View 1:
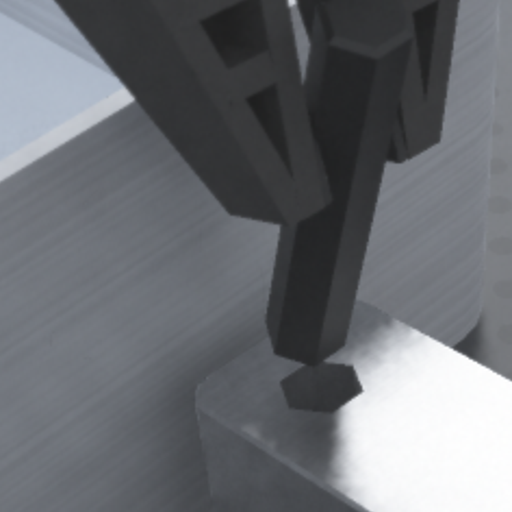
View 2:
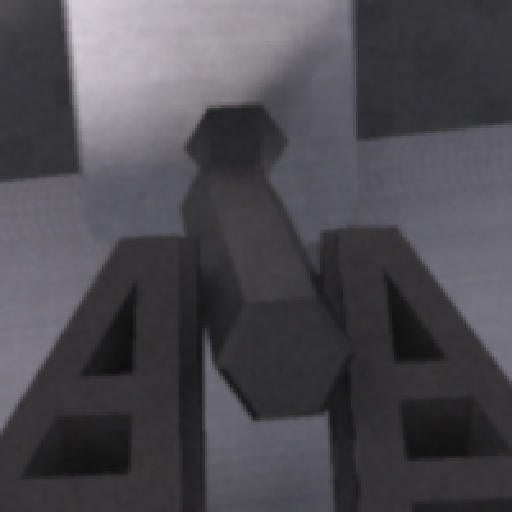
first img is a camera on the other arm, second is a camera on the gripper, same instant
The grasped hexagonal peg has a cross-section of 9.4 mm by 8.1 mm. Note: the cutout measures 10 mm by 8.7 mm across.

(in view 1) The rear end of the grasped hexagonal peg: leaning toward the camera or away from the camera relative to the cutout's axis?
toward

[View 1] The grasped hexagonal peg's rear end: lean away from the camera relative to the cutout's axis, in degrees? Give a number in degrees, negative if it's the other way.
-17

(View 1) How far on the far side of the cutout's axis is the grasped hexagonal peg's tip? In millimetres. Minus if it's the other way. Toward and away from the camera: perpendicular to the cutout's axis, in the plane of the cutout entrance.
+3.1

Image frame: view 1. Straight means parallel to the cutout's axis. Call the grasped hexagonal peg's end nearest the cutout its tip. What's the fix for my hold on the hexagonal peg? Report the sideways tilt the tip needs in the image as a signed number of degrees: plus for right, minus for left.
10°

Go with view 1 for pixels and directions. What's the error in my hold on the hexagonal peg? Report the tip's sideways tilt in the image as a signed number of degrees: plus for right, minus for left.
-10°
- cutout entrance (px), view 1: (321, 386)
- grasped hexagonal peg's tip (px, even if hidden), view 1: (304, 336)
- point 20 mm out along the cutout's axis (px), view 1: (305, 240)
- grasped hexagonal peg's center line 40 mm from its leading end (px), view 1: (351, 90)
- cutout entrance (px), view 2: (236, 144)
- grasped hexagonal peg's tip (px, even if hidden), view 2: (230, 202)
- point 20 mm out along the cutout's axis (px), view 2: (247, 264)
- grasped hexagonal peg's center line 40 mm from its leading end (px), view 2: (271, 320)
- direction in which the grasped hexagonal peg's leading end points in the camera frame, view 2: [-0.12, -0.16, 0.98]
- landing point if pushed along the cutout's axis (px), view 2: (227, 174)
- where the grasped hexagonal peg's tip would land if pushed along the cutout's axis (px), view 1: (308, 370)
